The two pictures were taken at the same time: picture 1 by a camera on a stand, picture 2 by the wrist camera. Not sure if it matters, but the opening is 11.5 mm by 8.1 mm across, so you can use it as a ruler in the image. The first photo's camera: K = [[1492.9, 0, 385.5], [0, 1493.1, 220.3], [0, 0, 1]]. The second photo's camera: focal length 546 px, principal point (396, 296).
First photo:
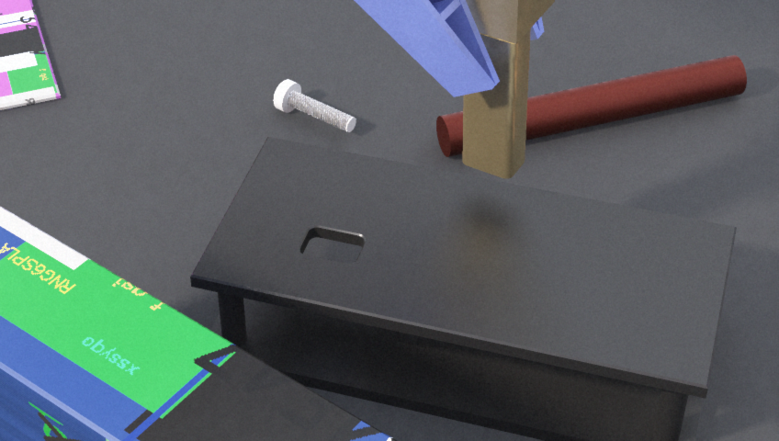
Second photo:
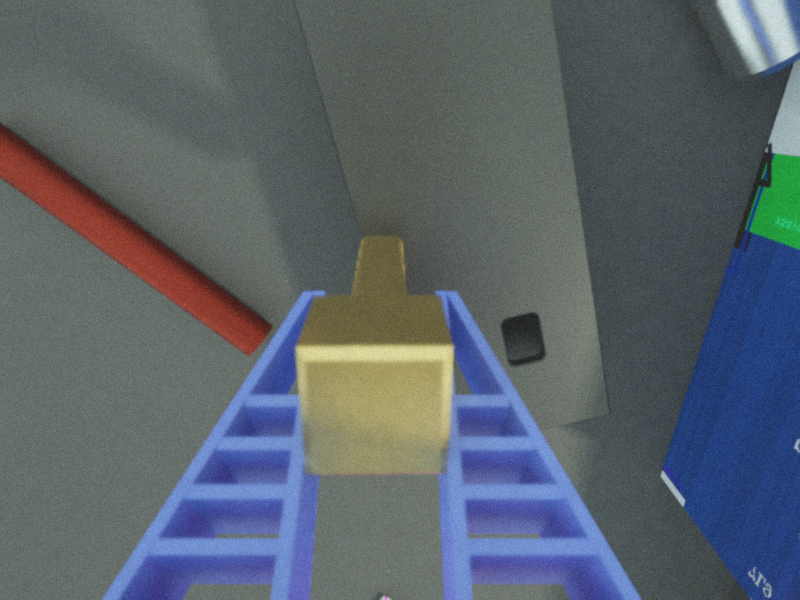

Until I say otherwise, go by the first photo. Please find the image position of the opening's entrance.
(332, 244)
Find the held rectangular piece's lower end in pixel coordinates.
(493, 161)
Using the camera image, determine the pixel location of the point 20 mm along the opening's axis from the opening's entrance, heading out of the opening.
(330, 166)
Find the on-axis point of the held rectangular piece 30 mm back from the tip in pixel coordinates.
(497, 37)
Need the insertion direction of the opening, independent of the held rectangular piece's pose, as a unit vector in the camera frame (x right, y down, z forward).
[0.00, 0.73, 0.68]
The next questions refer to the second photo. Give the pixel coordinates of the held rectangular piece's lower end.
(381, 264)
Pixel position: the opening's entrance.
(524, 340)
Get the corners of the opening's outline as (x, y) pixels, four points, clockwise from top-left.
(500, 320), (538, 311), (547, 359), (510, 367)
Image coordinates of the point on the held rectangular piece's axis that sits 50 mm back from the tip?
(375, 415)
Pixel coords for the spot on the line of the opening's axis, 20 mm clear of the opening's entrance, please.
(550, 385)
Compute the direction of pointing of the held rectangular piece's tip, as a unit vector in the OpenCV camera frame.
[-0.01, -0.37, 0.93]
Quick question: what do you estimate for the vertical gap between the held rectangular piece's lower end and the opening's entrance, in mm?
7.5 mm
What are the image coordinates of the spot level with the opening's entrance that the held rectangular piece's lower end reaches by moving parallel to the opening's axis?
(382, 253)
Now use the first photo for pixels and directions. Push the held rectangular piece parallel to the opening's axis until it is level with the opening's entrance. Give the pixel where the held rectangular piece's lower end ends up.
(491, 189)
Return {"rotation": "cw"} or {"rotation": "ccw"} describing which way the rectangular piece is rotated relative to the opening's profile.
{"rotation": "cw"}
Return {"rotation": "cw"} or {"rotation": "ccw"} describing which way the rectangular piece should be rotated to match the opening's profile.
{"rotation": "ccw"}
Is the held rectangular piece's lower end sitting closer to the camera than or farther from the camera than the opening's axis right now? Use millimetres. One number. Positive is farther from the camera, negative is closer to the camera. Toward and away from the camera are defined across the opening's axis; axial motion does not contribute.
17.0
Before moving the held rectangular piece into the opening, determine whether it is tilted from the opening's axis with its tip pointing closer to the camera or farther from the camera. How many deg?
closer, 1.1°
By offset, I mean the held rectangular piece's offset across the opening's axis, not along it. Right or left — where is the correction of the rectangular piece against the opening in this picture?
Left
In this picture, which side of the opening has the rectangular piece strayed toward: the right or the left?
It has strayed toward the right.
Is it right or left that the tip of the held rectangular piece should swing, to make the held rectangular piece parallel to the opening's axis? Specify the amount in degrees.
left, 1.7°
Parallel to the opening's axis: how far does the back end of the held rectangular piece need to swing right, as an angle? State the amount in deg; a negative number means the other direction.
1.7
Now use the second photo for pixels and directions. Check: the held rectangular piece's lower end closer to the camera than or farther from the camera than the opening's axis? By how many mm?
closer, 28.3 mm
